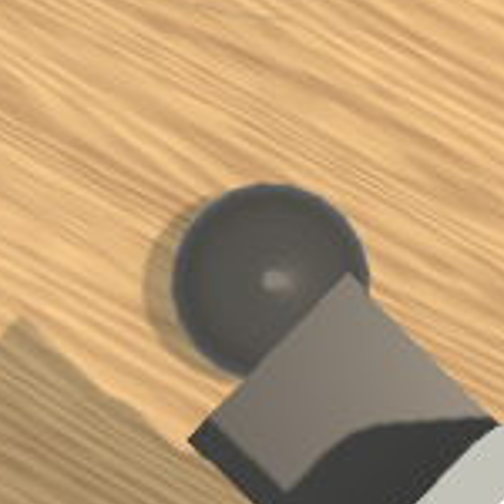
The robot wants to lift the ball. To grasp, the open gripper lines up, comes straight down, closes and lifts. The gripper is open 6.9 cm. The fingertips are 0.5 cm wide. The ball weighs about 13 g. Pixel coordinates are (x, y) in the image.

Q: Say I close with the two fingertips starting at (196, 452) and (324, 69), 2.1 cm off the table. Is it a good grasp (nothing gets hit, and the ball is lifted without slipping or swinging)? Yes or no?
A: Yes
